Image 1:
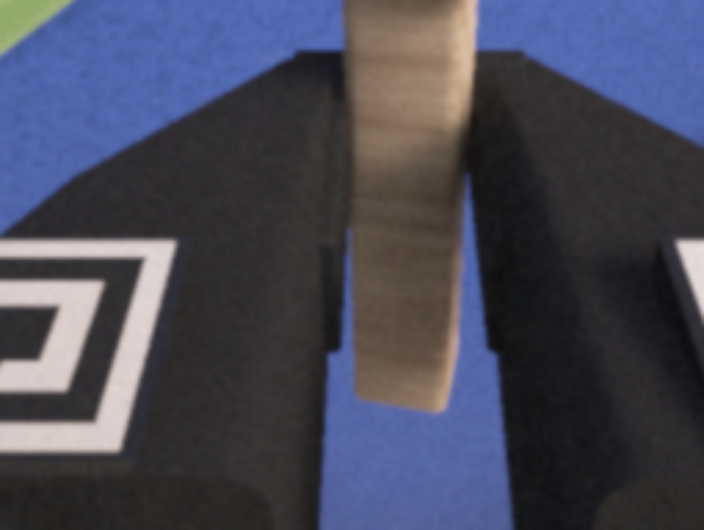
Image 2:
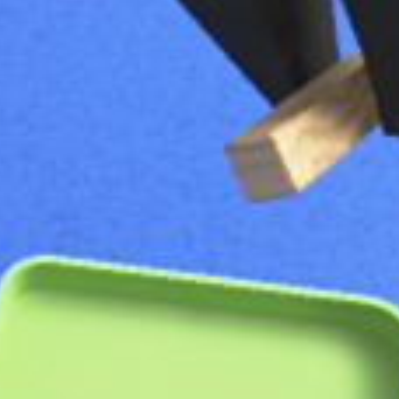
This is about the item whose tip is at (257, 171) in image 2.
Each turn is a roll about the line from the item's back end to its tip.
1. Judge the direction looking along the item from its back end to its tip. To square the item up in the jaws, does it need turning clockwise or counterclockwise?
Counterclockwise

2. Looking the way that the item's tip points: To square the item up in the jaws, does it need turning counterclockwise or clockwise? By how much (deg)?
12 degrees counterclockwise

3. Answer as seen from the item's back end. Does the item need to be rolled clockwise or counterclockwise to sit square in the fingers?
Counterclockwise

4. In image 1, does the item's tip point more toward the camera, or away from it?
Away
